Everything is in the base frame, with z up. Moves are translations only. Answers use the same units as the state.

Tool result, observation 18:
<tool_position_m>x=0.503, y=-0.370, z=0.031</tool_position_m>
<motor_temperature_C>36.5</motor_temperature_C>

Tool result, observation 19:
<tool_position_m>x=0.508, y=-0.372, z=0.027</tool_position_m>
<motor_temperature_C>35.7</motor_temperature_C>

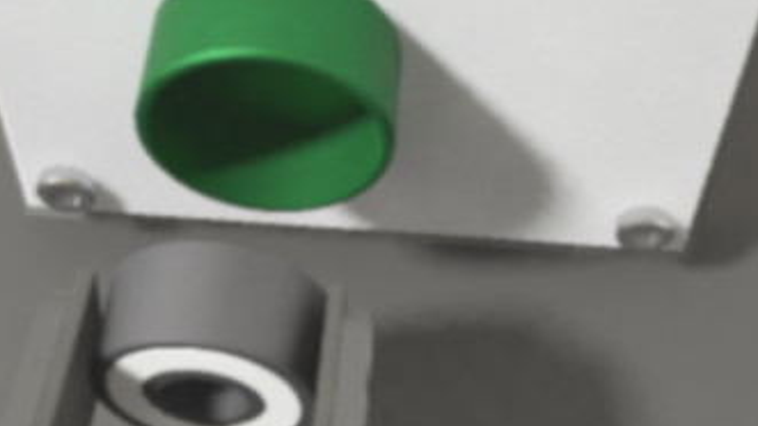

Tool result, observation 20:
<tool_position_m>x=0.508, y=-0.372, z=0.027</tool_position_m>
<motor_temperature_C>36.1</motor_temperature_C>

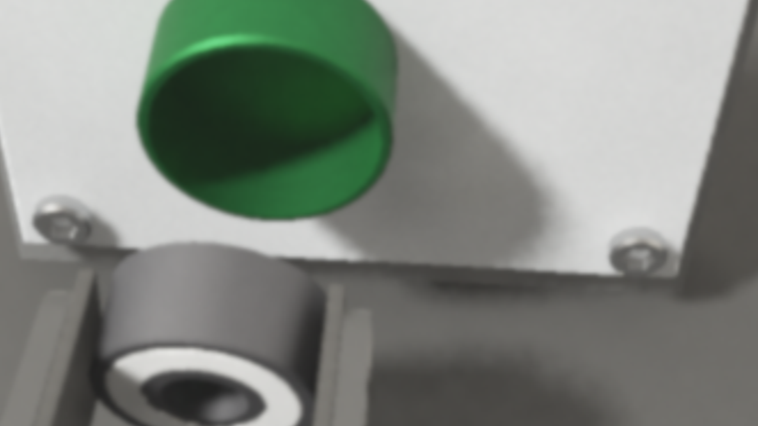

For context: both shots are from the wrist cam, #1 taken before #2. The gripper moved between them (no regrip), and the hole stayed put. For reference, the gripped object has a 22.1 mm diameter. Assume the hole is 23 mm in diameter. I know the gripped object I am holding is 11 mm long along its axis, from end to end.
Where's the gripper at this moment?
x=0.508, y=-0.372, z=0.027
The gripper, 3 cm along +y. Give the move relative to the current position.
x=0.000, y=0.030, z=0.000
